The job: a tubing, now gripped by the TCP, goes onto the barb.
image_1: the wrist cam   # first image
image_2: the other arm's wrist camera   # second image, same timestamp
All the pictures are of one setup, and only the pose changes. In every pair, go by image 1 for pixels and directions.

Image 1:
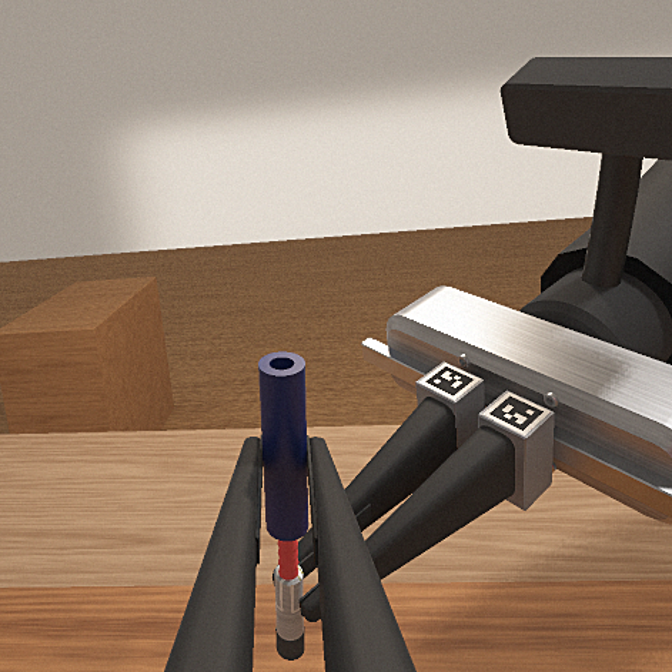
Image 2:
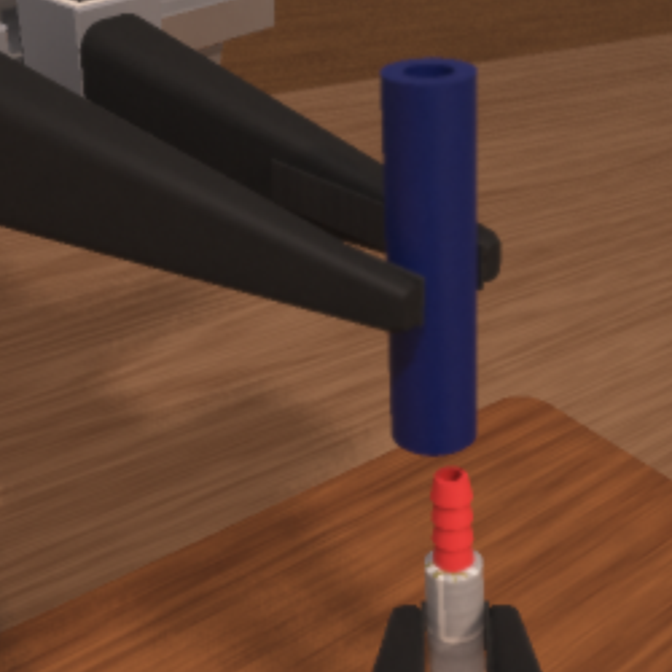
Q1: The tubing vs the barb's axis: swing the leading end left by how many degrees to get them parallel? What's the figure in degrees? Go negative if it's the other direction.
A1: 0.3

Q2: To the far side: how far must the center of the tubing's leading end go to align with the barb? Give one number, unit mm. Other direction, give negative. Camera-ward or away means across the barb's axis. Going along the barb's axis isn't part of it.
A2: 2.6

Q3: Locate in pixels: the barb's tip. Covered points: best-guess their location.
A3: (287, 534)

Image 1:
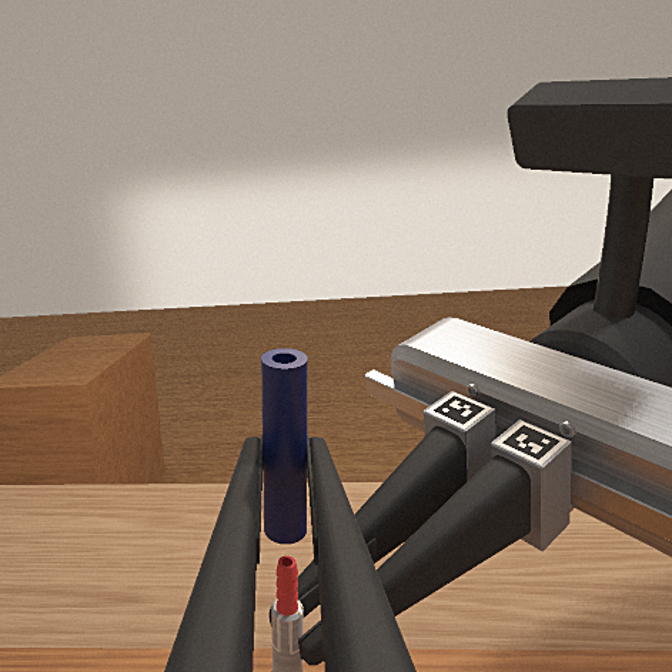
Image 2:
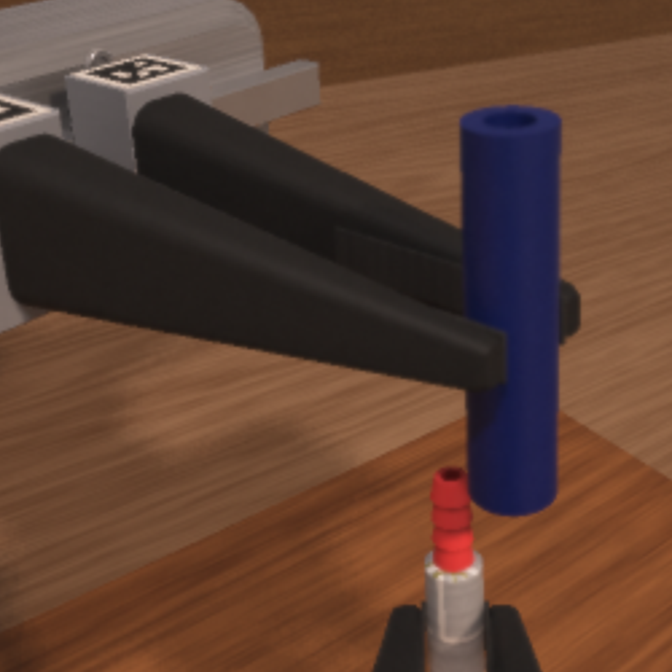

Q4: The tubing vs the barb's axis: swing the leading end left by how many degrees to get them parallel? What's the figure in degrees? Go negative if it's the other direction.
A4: 0.0

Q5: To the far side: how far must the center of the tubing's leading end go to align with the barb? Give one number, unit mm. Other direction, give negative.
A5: -9.6

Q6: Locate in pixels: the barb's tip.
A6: (287, 562)

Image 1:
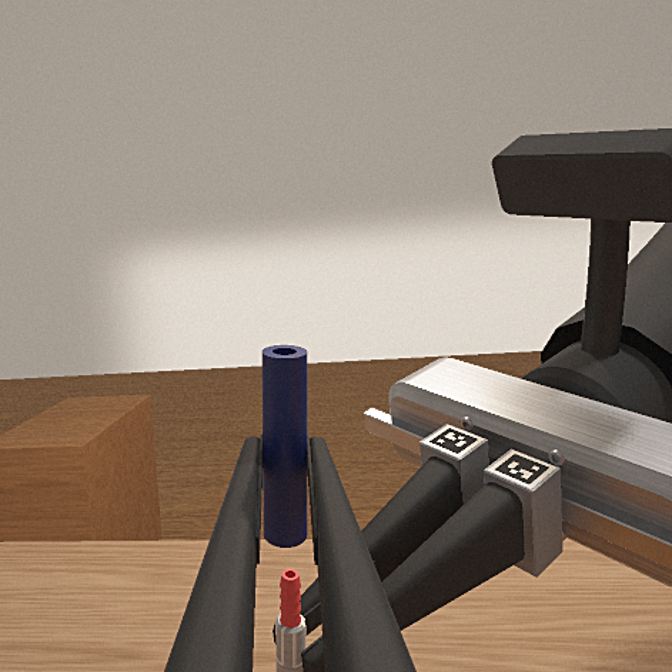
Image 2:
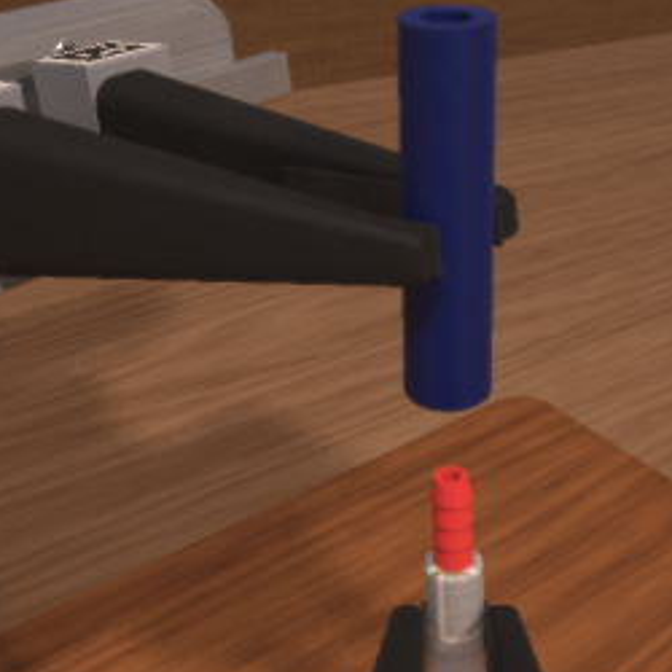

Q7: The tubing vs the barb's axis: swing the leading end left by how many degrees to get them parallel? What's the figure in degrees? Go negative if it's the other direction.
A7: -0.2

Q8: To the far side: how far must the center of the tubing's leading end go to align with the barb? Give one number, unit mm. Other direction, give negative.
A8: 1.2

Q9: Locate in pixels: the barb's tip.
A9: (290, 574)
